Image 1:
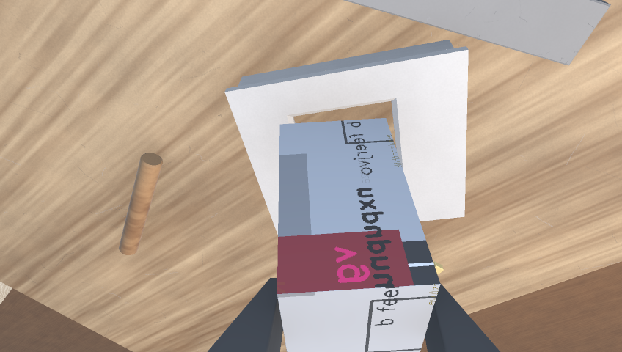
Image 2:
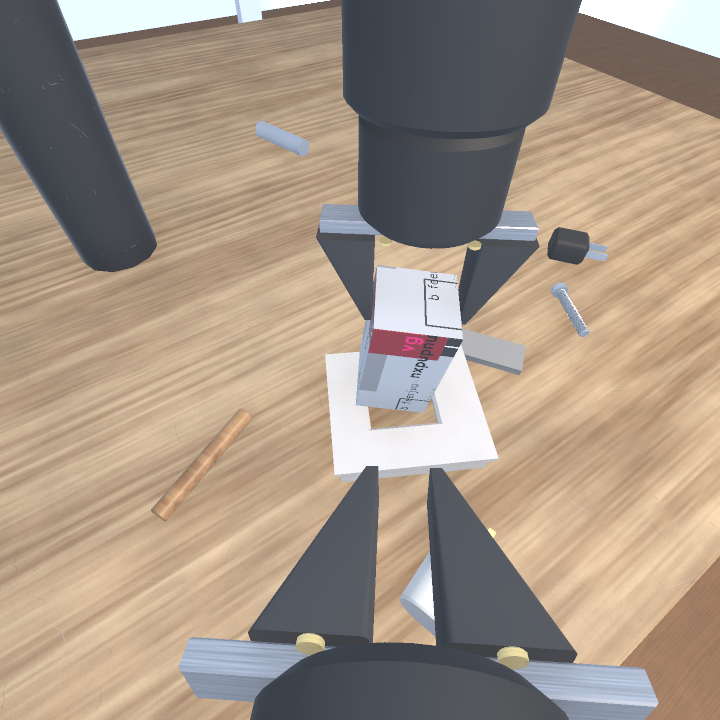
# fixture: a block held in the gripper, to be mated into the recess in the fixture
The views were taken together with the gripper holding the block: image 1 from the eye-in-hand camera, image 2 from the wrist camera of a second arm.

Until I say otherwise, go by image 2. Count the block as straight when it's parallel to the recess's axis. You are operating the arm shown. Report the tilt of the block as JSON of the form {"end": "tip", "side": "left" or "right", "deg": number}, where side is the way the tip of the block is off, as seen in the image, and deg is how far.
{"end": "tip", "side": "left", "deg": 6.1}
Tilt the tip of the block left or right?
Right
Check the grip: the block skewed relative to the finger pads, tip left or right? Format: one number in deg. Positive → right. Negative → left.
-6.6
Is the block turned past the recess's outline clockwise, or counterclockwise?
clockwise
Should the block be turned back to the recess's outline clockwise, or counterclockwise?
counterclockwise
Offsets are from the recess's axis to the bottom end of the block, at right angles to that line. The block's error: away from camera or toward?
Away from the camera.
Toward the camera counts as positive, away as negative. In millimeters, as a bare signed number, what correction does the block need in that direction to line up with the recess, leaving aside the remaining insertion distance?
2.6
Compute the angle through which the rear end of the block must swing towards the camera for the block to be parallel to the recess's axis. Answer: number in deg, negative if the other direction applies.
-2.8
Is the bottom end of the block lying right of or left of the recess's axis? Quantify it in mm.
left, 7.2 mm
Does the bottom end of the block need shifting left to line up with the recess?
no
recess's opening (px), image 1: (348, 151)
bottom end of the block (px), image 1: (333, 161)
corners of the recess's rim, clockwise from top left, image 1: (292, 118), (391, 102), (399, 181), (312, 192)
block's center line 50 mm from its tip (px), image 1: (346, 256)
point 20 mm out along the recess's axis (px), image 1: (349, 179)
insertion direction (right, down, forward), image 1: [0.06, -0.62, 0.78]
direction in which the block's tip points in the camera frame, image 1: [-0.05, -0.66, 0.75]
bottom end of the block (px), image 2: (390, 379)
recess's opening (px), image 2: (399, 395)
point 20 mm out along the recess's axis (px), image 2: (402, 378)
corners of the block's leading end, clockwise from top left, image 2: (359, 349), (422, 356), (423, 412), (355, 405)
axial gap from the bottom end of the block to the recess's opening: 12.5 mm
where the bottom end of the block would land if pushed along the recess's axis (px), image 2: (389, 390)
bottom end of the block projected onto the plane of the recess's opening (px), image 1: (333, 145)
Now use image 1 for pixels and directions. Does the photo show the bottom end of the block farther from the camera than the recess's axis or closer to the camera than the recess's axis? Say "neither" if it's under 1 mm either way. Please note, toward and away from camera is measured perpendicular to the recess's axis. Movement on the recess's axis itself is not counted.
closer
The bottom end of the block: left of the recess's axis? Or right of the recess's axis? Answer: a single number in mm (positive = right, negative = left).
-6.8
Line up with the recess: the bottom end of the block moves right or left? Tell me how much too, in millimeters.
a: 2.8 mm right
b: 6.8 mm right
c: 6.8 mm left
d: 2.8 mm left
b
